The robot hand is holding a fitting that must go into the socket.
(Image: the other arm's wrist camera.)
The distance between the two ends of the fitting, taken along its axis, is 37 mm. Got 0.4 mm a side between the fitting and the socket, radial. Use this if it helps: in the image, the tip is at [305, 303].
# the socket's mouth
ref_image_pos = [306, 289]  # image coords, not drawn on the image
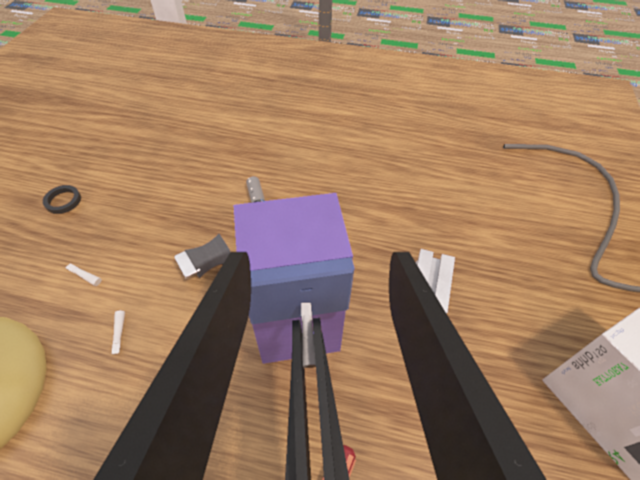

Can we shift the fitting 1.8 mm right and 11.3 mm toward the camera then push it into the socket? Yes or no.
No. Swing the fitting's back end 5° right and 4° toward the camera, pivoting on its tip. Roll it 10° counterclockwise, as seen from its back end. Then make that move, and push it straight in.

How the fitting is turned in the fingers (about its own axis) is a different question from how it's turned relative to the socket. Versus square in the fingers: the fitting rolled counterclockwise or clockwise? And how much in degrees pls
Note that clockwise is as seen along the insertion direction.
Can't tell exactly from this view: somewhere between 54° clockwise and 6° clockwise. A closer look or another angle would help.
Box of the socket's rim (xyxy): [301, 288, 312, 291]
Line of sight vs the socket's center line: 60°
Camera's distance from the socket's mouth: 24.3 cm
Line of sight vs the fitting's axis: 66°
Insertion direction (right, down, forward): [-0.17, -0.79, 0.59]
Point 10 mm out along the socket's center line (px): [309, 305]
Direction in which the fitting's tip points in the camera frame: [-0.08, -0.84, 0.54]
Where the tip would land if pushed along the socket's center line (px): [305, 299]
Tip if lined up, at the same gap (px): [307, 293]
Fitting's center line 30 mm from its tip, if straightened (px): [313, 351]
